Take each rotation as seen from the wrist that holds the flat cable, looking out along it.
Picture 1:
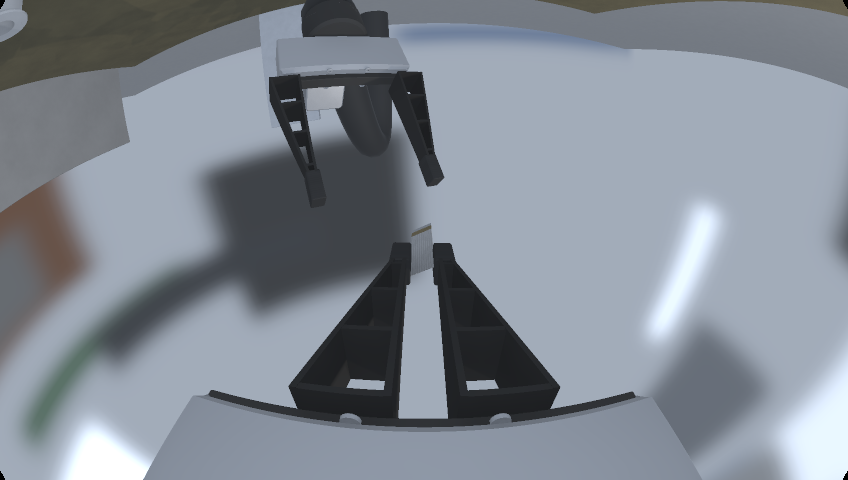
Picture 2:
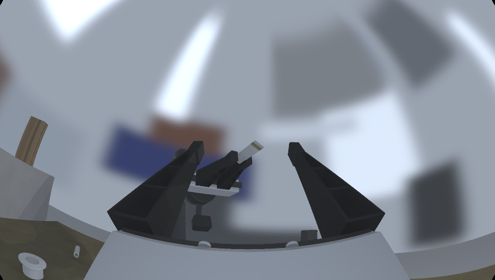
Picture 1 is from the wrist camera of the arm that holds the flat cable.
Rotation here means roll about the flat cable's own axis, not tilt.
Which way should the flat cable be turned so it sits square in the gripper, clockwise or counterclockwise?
clockwise
